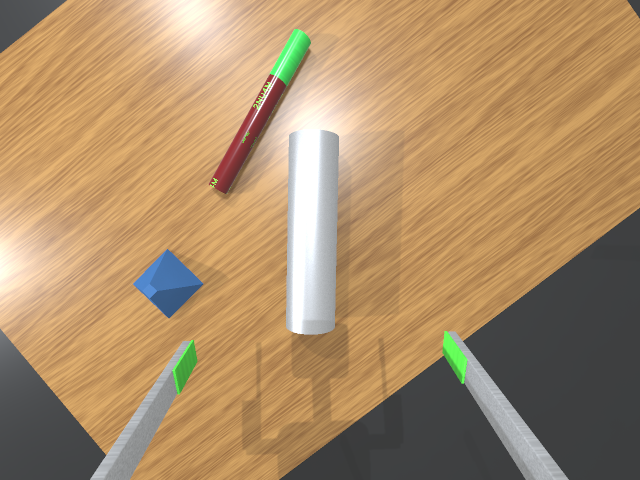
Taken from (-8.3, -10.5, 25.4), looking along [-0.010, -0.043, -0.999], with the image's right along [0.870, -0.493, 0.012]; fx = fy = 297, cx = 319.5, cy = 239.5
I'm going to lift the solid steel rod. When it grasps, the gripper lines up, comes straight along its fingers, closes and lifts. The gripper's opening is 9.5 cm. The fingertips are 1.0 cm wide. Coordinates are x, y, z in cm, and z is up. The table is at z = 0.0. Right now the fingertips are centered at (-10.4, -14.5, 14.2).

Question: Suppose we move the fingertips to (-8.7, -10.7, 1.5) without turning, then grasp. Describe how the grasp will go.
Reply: It's held firmly, and lifts cleanly.

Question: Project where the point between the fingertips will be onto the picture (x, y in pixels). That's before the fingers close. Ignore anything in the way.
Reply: (312, 232)

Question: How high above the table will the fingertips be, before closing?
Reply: 1.5 cm

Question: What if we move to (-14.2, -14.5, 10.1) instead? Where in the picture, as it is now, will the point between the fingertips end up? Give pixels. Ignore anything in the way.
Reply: (256, 350)

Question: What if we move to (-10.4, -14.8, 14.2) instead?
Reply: (323, 352)
